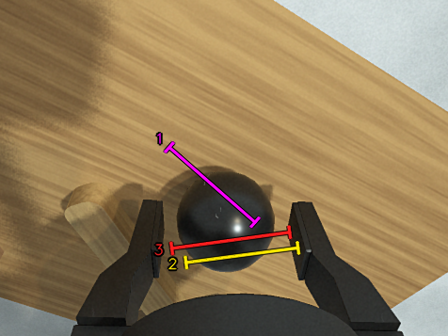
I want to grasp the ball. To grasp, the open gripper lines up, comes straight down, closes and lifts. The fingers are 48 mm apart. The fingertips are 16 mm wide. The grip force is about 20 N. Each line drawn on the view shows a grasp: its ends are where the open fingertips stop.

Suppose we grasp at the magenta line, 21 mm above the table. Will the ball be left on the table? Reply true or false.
true
